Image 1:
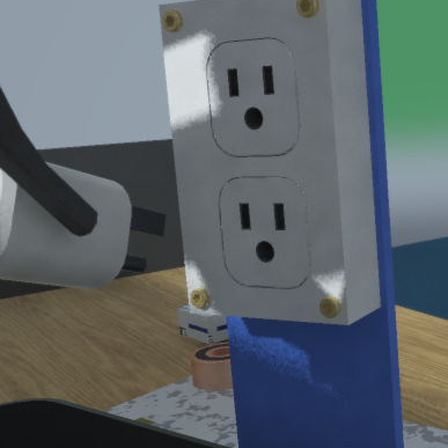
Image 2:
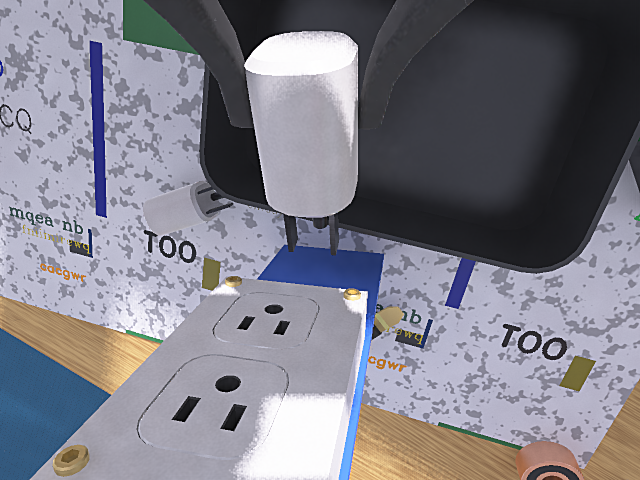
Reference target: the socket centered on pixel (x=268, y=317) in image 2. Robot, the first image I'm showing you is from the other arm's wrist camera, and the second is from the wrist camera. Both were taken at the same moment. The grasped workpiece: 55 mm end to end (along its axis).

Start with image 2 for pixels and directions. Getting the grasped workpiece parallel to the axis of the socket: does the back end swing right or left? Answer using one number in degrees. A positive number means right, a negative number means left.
5
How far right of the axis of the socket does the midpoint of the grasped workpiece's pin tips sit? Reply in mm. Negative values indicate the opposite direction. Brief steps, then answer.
Tip at x=317, y=237, socket at x=268, y=317
Gap along the axis ≈ 32.5 mm
Pushed straight in, it lands at x=316, y=327
Its miss has a component of 47.1 px right
Scale that way ≈ 2.91 px/mm
Offset = 47.1 / 2.91 = 16.2 mm
Final answer: 16.2
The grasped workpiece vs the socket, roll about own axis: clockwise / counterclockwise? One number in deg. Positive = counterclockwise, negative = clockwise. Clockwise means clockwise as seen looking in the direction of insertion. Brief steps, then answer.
Across its tip, its midline runs from x=294, y=235 to x=340, y=238
Matched to the socket, that would run from x=295, y=235 to x=339, y=238
So it's rolled about 1° counterclockwise
Final answer: 1
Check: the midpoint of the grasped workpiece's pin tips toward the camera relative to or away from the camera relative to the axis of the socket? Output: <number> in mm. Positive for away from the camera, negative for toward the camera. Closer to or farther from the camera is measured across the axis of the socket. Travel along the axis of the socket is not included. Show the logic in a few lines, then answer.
Image 2: tip at x=317, y=237, socket at x=268, y=317
Image 1: tip at x=143, y=243, socket at x=263, y=233
Let g be the gap along the axis, d the offset away from image 2's camera, and s the offset to the right in image 2
s ≈ 16.2 mm
In image 2 it looks 23.6 mm out along the axis: 0.86 g + 0.52 d - 0.03 s = 23.6
In image 1 it looks -6.9 mm across the axis (down is positive): 1.0 d + 0.01 s = -6.9
Solving: g = 32.3 mm, d = -7.1 mm
Final answer: -7.1
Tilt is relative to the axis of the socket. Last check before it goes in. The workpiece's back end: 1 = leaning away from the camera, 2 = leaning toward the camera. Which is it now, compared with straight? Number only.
2
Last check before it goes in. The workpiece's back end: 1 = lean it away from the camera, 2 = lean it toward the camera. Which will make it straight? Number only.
1
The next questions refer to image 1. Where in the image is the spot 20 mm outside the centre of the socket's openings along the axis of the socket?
x=222, y=245
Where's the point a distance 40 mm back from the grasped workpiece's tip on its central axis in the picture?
x=24, y=220
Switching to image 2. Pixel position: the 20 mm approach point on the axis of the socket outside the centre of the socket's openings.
x=266, y=265
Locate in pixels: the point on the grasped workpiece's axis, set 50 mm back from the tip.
x=303, y=68
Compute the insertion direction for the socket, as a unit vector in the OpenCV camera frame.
[-0.01, 0.93, 0.36]
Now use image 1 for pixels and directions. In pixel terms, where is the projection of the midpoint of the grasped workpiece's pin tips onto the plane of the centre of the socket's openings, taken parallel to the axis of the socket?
x=216, y=224
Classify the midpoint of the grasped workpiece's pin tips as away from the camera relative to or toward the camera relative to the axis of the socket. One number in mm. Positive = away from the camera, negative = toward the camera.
16.4
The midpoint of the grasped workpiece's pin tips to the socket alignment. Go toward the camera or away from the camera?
toward
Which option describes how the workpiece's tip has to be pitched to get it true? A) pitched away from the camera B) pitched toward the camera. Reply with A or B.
B
